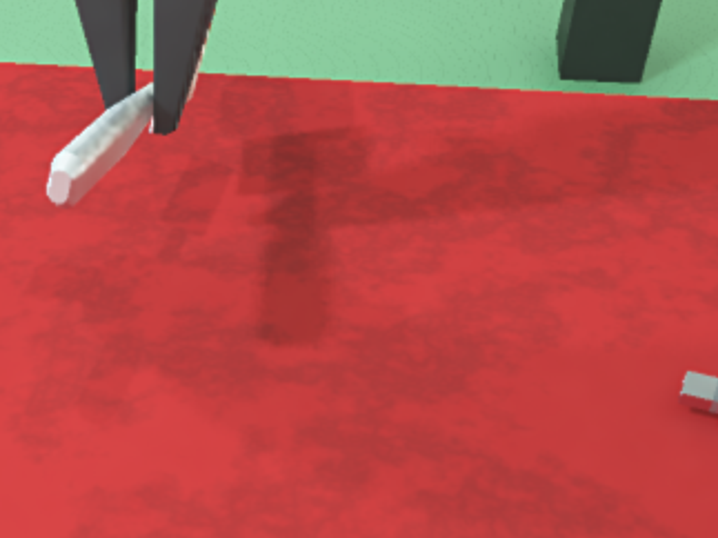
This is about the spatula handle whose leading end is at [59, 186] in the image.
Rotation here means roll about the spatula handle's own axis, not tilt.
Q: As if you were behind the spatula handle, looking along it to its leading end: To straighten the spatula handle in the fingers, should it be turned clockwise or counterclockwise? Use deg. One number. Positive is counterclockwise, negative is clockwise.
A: -15
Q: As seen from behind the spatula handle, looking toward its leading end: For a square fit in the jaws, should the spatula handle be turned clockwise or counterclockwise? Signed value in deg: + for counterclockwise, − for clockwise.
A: -15
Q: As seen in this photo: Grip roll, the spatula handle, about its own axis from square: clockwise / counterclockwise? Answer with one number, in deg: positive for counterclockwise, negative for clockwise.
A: -15
